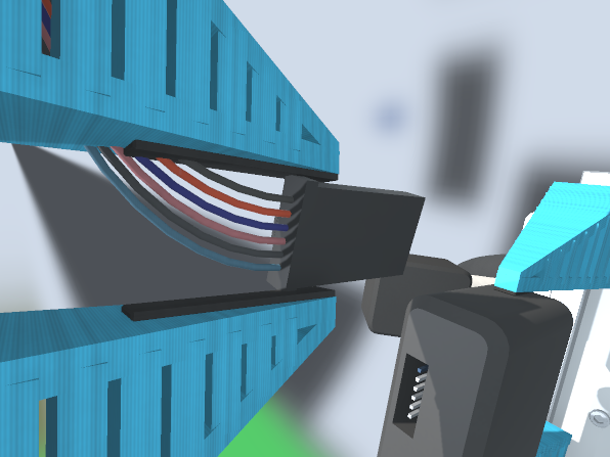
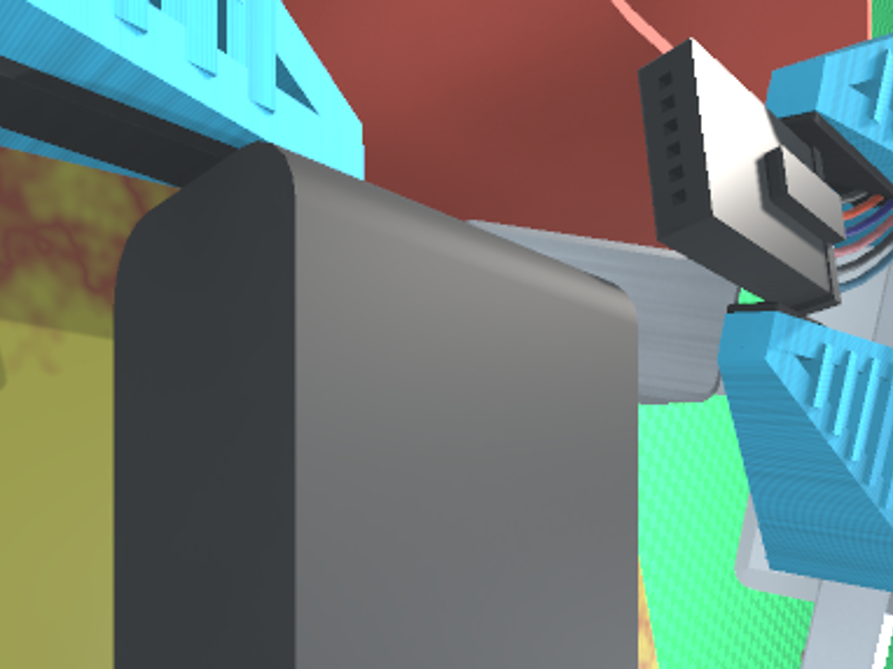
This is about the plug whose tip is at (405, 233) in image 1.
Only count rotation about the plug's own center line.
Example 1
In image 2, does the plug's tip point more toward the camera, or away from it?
Toward
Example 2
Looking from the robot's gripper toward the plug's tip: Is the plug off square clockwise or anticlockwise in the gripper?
Clockwise
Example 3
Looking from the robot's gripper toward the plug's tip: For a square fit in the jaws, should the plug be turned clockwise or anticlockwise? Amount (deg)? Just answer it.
Anticlockwise, 18.2 degrees
